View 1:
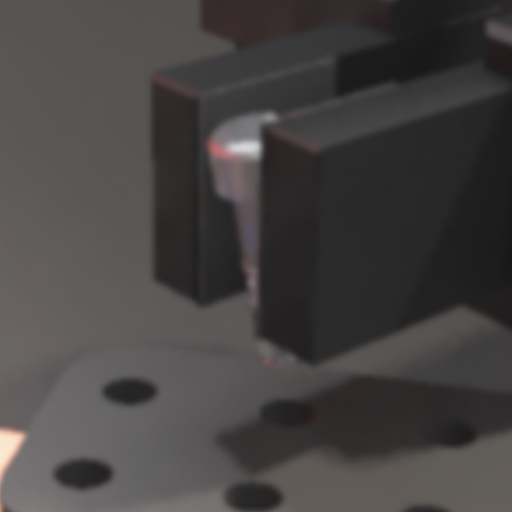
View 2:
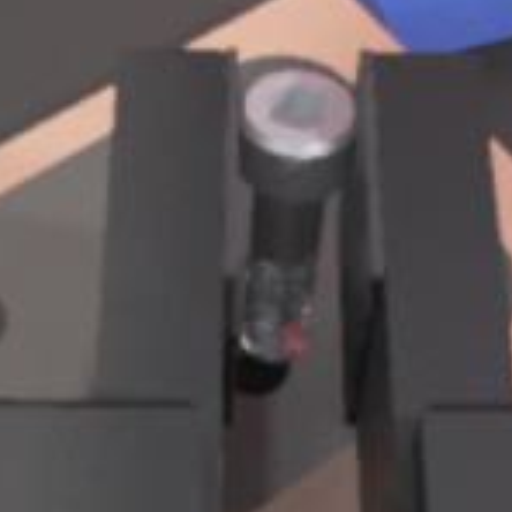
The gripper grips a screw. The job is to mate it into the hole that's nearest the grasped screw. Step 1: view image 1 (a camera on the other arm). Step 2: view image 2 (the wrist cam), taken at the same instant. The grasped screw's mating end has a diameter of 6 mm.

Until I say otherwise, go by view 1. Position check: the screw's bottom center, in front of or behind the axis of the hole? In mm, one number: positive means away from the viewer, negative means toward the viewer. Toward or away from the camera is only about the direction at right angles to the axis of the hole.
2
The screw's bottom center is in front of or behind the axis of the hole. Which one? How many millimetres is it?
2 mm behind
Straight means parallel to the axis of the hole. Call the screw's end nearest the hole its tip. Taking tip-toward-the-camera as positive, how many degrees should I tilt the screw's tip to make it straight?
6 degrees
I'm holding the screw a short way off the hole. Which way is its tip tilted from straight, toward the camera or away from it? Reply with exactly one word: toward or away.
away
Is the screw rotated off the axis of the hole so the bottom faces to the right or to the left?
right
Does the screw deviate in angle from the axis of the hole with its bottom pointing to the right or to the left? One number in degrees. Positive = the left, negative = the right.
-9
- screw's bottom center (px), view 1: (284, 353)
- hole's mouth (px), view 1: (287, 412)
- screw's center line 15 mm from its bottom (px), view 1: (267, 236)
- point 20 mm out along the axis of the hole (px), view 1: (293, 250)
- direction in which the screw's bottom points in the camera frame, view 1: [0.11, 0.74, 0.67]
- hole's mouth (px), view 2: (254, 364)
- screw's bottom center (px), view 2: (274, 336)
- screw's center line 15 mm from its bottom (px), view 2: (287, 219)
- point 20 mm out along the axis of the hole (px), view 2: (260, 249)
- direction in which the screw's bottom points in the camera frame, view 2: [-0.05, 0.69, 0.72]
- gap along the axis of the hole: 7 mm
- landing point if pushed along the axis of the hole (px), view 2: (272, 370)
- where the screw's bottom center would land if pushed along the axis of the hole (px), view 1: (282, 405)
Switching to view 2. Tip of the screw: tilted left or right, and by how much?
Left by 2°
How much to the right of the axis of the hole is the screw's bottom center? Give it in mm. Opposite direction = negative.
2
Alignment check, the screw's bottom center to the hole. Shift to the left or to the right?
left
